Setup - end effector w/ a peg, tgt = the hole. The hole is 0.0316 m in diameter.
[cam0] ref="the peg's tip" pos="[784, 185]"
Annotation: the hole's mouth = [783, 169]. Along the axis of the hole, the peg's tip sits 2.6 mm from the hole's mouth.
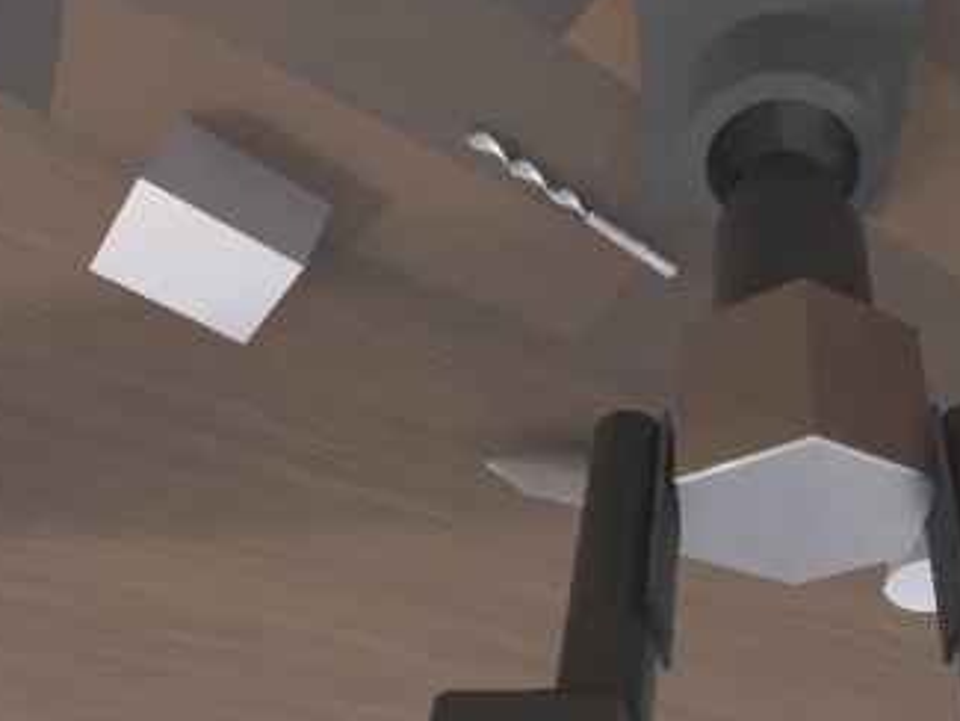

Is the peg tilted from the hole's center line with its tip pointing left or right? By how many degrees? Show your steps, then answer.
Tip at [784, 185]
50 mm back along its center line: [795, 378]
If it were straight, that would be at [790, 367]
The difference has a component of 4.2 px right
At about 5.85 px/mm, that's 4.2 / 5.85 = 0.7 mm
Its rear end leans asin(0.7 / 50) = 1° that way, so its tip points left
Answer: Left, 1°
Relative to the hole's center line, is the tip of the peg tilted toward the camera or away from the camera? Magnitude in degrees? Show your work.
Tip at [784, 185]
50 mm back along its center line: [795, 378]
If it were straight, that would be at [790, 367]
The difference has a component of 11.7 px away from the camera
At about 3.95 px/mm, that's 11.7 / 3.95 = 3.0 mm
Its rear end leans asin(3.0 / 50) = 3° that way, so its tip points toward the camera
Answer: Toward, 3°
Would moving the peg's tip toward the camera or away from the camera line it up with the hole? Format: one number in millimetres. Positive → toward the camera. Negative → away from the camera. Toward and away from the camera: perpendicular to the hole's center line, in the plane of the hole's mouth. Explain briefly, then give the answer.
Tip at [784, 185], hole at [783, 169]
Gap along the axis ≈ 2.6 mm
Pushed straight in, it lands at [784, 177]
Its miss has a component of 8.7 px away from the camera
Scale that way ≈ 4.14 px/mm
Offset = 8.7 / 4.14 = 2.1 mm
Answer: 2.1
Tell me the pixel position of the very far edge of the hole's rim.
[785, 230]
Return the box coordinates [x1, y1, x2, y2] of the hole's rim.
[706, 99, 861, 230]
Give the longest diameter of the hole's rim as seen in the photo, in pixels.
155 px
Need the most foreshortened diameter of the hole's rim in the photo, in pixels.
131 px
